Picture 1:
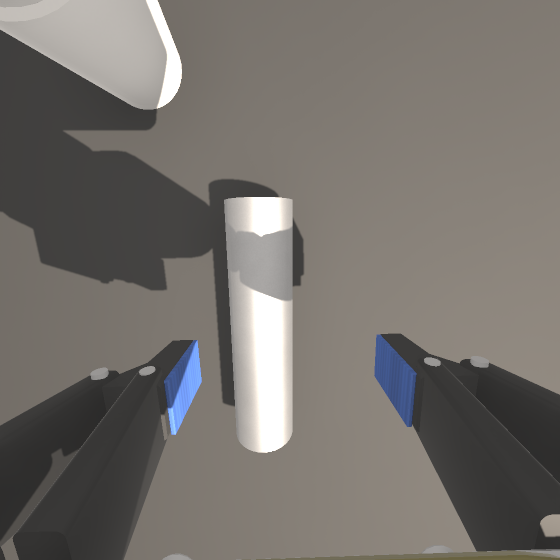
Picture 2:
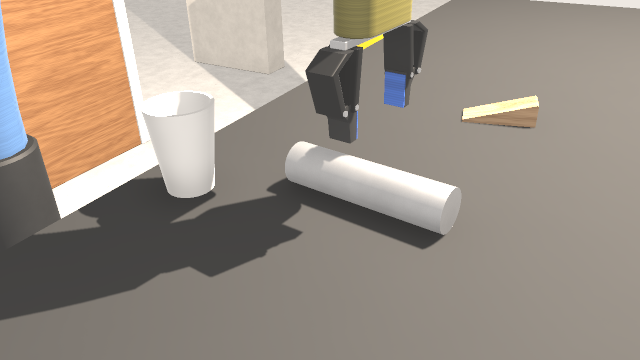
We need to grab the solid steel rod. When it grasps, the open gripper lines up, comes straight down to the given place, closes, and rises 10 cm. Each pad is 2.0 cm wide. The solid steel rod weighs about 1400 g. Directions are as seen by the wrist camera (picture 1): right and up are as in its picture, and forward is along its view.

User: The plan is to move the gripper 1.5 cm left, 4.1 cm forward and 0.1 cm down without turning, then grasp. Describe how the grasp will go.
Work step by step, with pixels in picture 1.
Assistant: Open fingertips: (197, 341) and (324, 337)
Their height above the table: 3.3 cm
Way in: clear.
The fingers overlap it by 0.6 cm from their tips.
They meet a corner or a slope.
That's too steep for friction to hold.
Answer: It slips out of the fingers as they lift.
